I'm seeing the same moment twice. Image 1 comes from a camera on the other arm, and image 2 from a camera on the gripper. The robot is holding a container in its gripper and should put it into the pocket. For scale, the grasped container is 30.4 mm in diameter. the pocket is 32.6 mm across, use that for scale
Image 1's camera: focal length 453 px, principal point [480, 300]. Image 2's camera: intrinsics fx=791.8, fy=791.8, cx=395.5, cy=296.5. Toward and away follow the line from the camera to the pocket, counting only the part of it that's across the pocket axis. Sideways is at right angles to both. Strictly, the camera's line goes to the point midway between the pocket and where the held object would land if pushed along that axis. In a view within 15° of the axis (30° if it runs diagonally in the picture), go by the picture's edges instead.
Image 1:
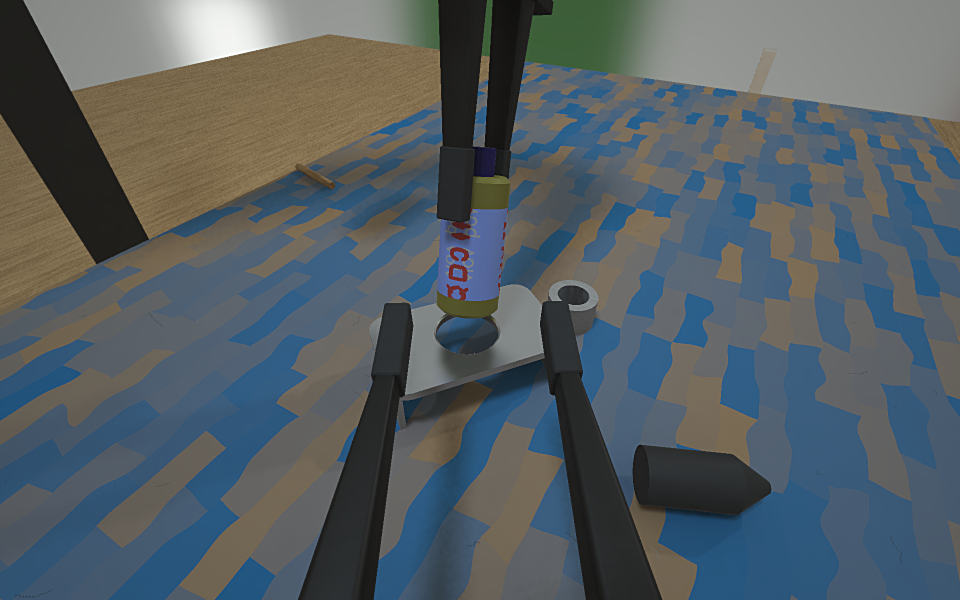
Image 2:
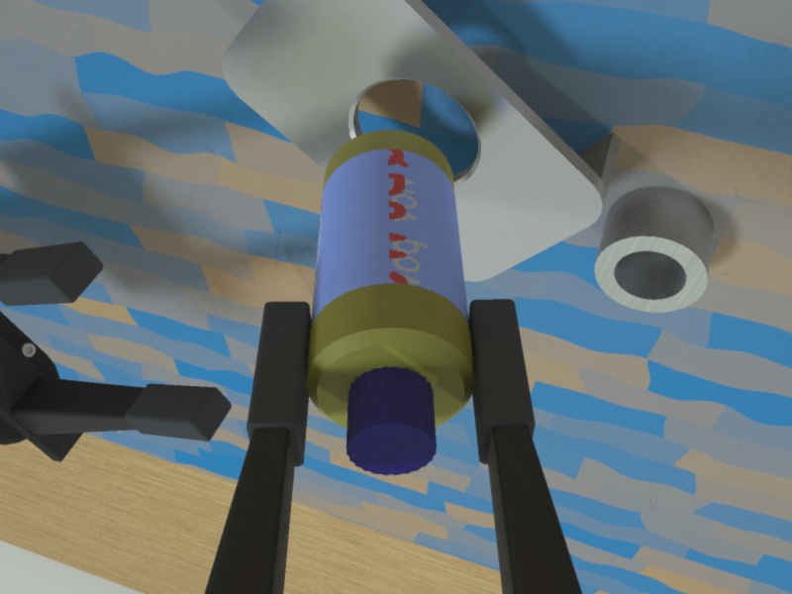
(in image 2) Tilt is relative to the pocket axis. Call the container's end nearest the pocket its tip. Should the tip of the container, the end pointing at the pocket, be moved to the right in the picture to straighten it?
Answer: Yes
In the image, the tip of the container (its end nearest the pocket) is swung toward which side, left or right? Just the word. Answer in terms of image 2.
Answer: left
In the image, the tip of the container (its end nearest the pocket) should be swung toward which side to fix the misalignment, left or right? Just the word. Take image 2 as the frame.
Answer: right
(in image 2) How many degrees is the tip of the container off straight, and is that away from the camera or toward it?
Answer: 13°, away from the camera
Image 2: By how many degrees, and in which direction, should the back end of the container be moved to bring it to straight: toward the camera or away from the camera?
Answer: 13°, away from the camera
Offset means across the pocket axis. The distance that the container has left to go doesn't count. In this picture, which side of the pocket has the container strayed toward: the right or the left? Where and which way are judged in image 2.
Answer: It has strayed toward the left.
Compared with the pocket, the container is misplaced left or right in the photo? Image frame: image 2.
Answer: Left
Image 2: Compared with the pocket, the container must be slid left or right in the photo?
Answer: Right
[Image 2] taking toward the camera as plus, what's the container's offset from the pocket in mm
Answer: -0.8 mm
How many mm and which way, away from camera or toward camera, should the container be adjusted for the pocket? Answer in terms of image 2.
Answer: 0.8 mm toward the camera.
